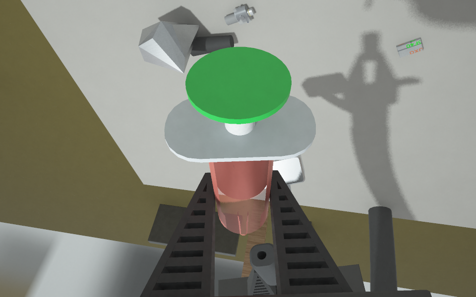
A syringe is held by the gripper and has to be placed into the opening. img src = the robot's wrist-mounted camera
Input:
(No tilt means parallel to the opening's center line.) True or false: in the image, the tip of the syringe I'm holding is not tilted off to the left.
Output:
False

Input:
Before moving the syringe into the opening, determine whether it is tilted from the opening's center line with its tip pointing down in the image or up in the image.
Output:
up

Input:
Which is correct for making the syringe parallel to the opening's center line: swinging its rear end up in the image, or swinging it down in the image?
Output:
up

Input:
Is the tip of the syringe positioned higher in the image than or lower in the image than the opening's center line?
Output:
higher

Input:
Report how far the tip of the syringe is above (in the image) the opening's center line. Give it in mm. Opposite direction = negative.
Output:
2.2

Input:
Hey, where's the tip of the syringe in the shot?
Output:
(243, 231)

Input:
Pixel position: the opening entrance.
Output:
(261, 254)

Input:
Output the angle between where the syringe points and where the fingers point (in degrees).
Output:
90

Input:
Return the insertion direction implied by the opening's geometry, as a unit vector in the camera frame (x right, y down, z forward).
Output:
[0.30, 0.58, 0.76]

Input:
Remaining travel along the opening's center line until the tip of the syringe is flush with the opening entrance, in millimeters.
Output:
25.3 mm

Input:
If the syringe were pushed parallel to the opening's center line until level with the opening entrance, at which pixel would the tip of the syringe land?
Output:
(257, 251)
